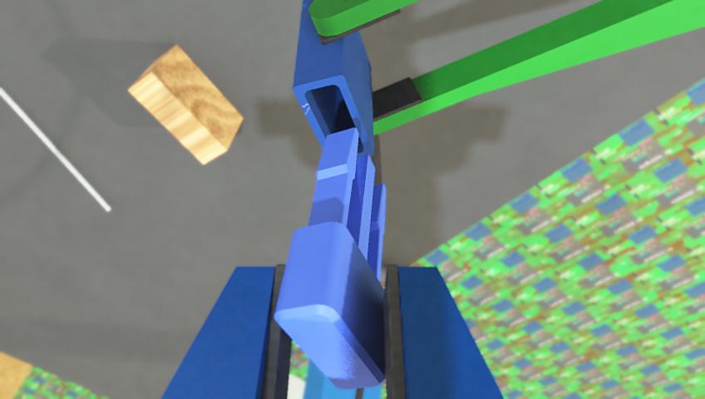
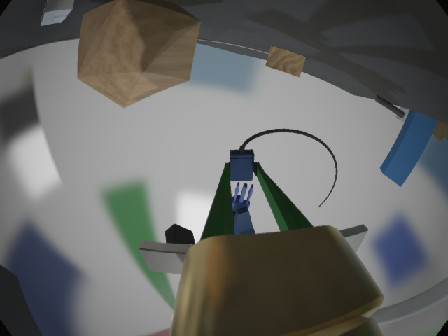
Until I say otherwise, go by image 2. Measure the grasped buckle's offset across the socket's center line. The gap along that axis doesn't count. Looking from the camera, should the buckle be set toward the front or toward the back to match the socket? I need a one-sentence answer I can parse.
It should be set toward the back.
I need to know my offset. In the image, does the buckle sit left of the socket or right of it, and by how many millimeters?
Right of it, 6.0 mm
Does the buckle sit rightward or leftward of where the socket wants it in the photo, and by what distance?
Rightward, 6.0 mm
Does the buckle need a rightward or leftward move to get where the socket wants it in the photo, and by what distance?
Leftward, 6.0 mm
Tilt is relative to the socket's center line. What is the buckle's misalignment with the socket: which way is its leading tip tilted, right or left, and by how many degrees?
Right, 9 degrees
